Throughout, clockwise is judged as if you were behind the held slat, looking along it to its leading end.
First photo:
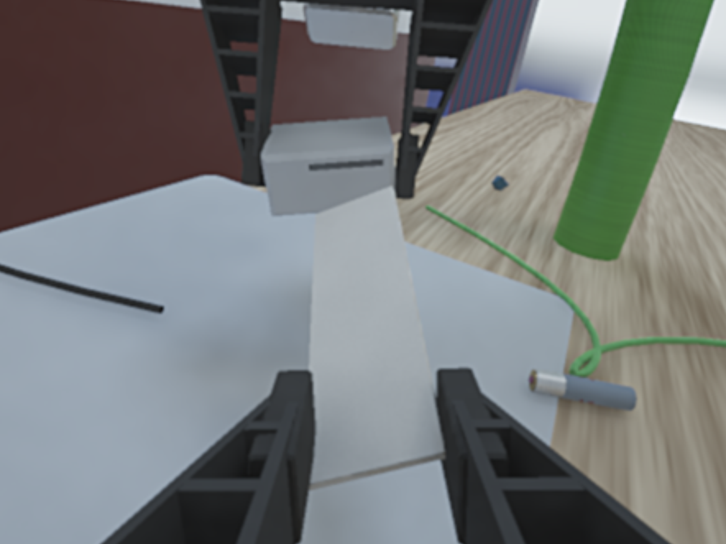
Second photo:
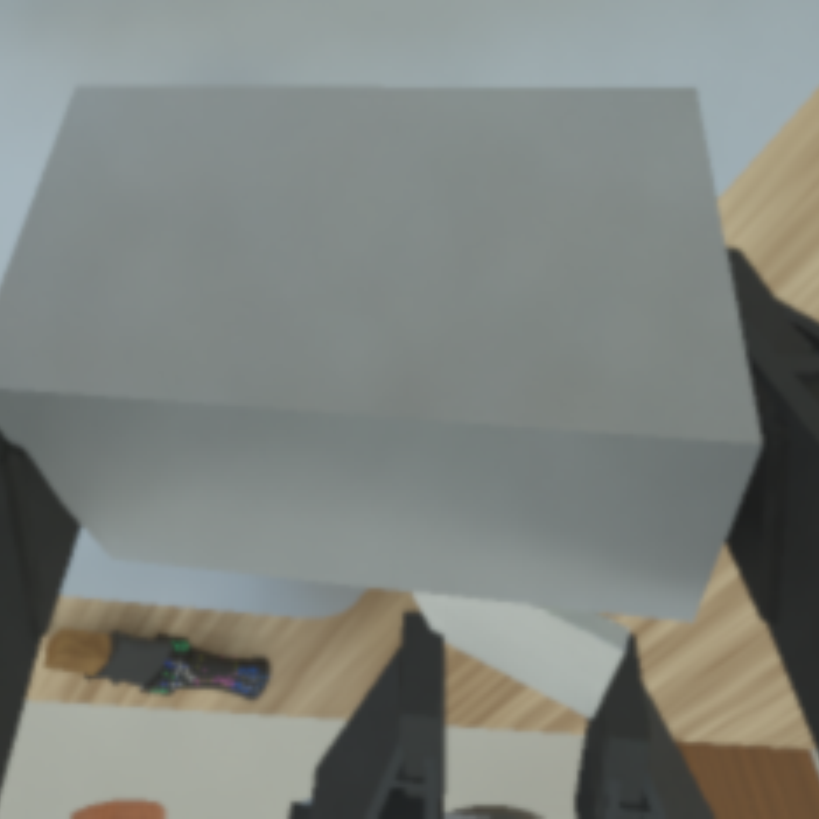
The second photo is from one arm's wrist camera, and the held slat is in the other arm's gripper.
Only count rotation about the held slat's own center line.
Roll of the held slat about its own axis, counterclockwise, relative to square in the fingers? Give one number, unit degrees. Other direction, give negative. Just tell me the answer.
20
